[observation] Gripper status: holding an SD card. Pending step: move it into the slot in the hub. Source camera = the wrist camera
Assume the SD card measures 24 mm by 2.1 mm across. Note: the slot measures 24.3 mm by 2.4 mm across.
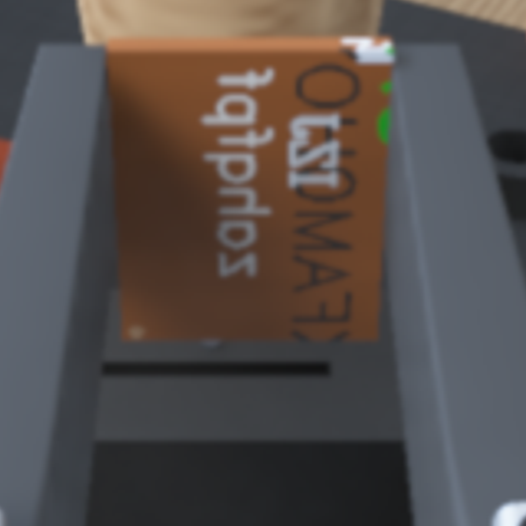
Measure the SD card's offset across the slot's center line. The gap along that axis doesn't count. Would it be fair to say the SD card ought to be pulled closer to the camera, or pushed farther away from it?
pushed
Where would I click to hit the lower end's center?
[249, 334]
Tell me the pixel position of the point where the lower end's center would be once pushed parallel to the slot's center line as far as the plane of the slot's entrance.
[249, 419]
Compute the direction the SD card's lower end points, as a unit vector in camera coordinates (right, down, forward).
[0.00, 0.83, 0.55]
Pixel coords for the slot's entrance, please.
[211, 368]
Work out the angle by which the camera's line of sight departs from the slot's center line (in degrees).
49 degrees
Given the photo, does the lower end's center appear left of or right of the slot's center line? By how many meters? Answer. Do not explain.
Right, 0.0038 m
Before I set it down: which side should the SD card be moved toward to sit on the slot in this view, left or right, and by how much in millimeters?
Left, 3.8 millimeters
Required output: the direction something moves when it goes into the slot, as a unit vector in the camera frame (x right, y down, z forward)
[0.00, 0.83, 0.55]
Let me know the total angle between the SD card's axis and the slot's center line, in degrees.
0 degrees
